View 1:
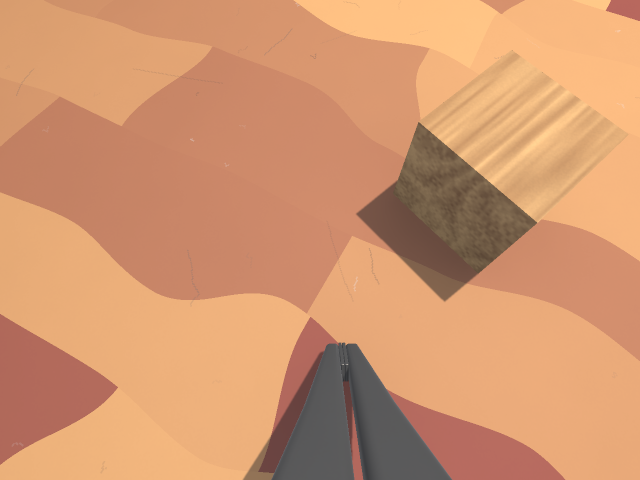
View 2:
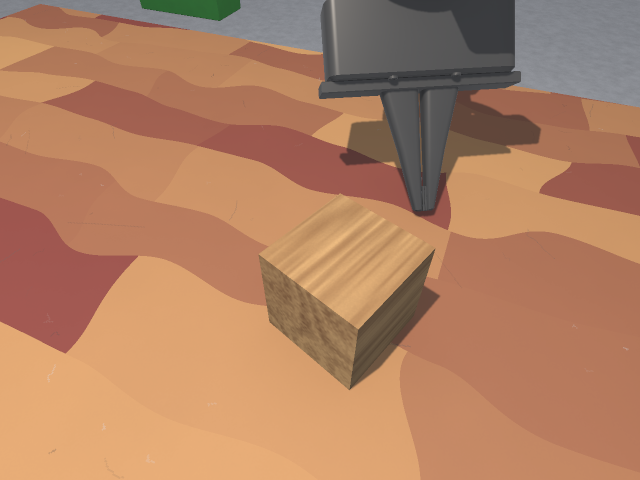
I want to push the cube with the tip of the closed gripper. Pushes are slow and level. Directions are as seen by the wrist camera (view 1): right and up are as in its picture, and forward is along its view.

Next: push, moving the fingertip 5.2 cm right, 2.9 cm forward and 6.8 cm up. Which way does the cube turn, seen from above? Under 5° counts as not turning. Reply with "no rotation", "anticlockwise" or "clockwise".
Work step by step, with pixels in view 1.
The push goes from (341, 350) to (461, 171).
In view 1, it goes mostly up.
The center of mass is at (494, 168). Projected to the push's height, it's at (475, 193).
The push's line passes left of the center of mass.
Pushing up, left of the center of mass, turns it clockwise.
Answer: clockwise
